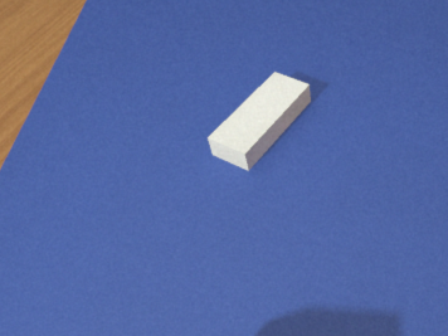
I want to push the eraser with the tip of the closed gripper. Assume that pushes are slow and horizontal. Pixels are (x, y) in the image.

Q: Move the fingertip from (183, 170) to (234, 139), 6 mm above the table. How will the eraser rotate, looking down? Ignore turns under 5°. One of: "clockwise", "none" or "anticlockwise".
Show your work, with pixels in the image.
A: In the image, it goes mostly right.
The center of mass is at (262, 118).
The push's line passes through the center of mass.
Pushing right, through the center of mass, slides it with almost no turn.
Answer: none
